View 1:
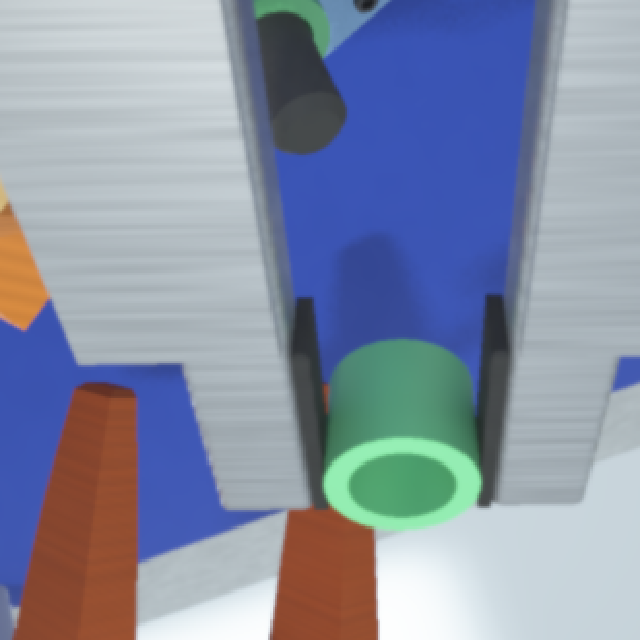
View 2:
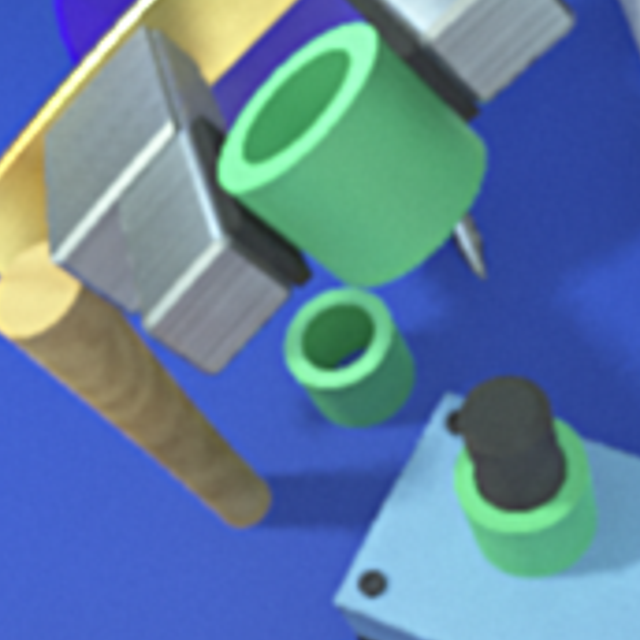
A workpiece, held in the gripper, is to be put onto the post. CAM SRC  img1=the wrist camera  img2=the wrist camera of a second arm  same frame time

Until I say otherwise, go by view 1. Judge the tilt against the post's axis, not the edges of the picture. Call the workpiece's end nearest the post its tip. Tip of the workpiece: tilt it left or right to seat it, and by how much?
Left by 17°

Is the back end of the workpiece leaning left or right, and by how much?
Left, 17°

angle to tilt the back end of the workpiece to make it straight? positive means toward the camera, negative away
-24°

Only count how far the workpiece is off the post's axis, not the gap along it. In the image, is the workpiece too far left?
Yes

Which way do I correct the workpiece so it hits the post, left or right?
right
